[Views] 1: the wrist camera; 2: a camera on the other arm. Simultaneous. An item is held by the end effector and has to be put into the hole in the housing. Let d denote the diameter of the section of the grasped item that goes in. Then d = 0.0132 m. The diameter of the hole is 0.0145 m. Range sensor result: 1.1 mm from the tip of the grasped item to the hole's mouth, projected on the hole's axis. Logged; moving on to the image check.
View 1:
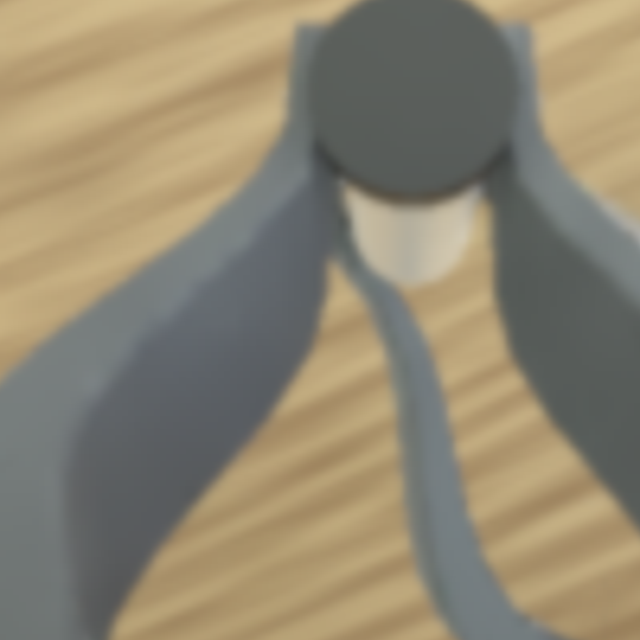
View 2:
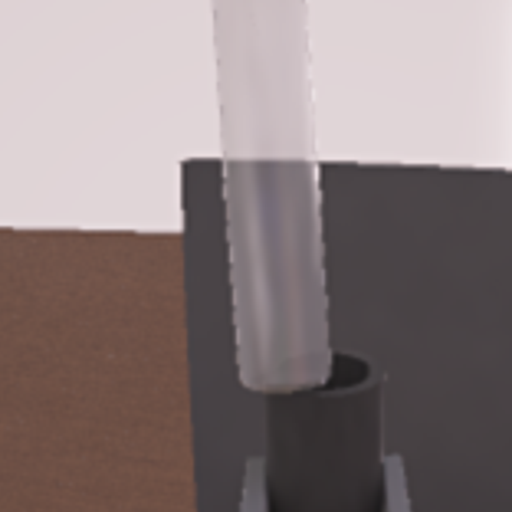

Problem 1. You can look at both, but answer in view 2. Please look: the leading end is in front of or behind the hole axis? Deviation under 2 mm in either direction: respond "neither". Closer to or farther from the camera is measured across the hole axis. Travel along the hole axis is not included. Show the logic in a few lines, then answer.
Leading end at (285, 381), hole at (323, 370)
Gap along the axis ≈ 1.1 mm
Pushed straight in, it lands at (285, 388)
Its miss has a component of 16.7 px toward the viewer
Scale that way ≈ 2.72 px/mm
Offset = 16.7 / 2.72 = 6.1 mm
=> in front
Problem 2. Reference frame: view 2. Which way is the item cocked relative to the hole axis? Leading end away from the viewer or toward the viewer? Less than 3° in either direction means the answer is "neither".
toward
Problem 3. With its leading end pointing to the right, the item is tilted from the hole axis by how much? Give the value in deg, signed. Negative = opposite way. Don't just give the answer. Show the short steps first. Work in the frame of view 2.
Leading end at (285, 381)
50 mm back along its center line: (261, 32)
If it were straight, that would be at (276, 30)
The difference has a component of 17.5 px to the left
At about 7.42 px/mm, that's 17.5 / 7.42 = 2.4 mm
Its back end leans asin(2.4 / 50) = 3° that way, so its leading end points to the right
=> 3
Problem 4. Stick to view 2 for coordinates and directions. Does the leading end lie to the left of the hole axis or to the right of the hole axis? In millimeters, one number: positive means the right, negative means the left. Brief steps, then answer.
Leading end at (285, 381), hole at (323, 370)
Gap along the axis ≈ 1.1 mm
Pushed straight in, it lands at (285, 388)
Its miss has a component of 38.3 px to the left
Scale that way ≈ 6.72 px/mm
Offset = 38.3 / 6.72 = 5.7 mm
=> -5.7
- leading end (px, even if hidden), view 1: (411, 230)
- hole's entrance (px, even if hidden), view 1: (415, 160)
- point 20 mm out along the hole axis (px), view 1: (441, 149)
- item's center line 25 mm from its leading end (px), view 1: (411, 201)
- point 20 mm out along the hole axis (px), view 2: (322, 243)
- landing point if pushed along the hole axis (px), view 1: (410, 230)
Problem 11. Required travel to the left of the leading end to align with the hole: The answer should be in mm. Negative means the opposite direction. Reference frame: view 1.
-0.7
